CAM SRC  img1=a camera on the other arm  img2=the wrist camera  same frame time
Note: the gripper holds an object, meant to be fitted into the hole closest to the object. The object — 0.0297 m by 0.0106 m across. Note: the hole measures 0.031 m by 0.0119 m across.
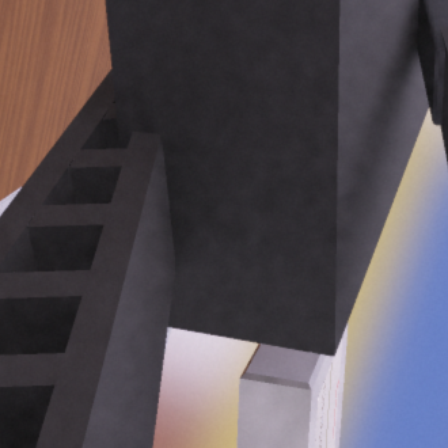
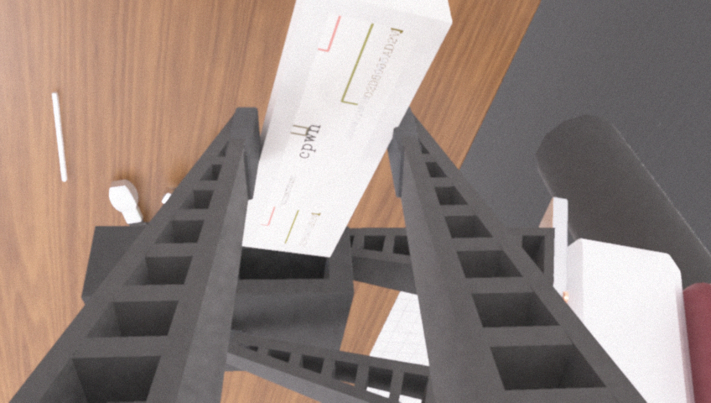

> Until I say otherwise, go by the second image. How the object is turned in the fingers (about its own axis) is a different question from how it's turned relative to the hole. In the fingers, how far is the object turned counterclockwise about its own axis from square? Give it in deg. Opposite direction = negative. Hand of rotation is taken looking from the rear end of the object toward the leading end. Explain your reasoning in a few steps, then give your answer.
Across its leading end, its midline runs from (239, 231) to (327, 243)
Square in the fingers, that would run from (239, 232) to (327, 243)
So it's rolled about 0°
Answer: 0
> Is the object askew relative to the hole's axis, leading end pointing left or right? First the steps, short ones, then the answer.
Leading end at (283, 237)
50 mm back along its center line: (324, 134)
If it were straight, that would be at (288, 132)
The difference has a component of 35.6 px right
At about 3.96 px/mm, that's 35.6 / 3.96 = 9.0 mm
Its rear end leans asin(9.0 / 50) = 10° that way, so its leading end points left
Answer: Left
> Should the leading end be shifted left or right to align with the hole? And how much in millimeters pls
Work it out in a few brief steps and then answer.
Leading end at (283, 237), hole at (283, 263)
Gap along the axis ≈ 16.4 mm
Pushed straight in, it lands at (282, 263)
Its miss has a component of 0.7 px left
Scale that way ≈ 2.97 px/mm
Offset = 0.7 / 2.97 = 0.2 mm
Answer: Right, 0.2 mm
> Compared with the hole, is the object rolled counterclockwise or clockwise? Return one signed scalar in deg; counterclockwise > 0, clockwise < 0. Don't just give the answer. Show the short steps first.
Across its leading end, its midline runs from (239, 231) to (327, 243)
Matched to the hole, that would run from (239, 233) to (327, 242)
So it's rolled about 2° clockwise
Answer: -2
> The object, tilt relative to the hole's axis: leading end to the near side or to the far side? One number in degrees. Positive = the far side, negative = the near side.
-1
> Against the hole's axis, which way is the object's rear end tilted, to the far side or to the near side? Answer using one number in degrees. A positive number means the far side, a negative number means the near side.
1
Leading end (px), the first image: (299, 330)
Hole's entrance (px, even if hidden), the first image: (299, 244)
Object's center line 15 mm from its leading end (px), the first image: (294, 413)
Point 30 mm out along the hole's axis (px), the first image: (300, 398)
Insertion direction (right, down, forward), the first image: [0.01, -0.89, -0.46]
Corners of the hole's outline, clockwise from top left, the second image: (237, 248), (328, 248), (329, 278), (236, 279)
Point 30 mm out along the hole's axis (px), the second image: (285, 214)
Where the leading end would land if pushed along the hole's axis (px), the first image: (299, 243)
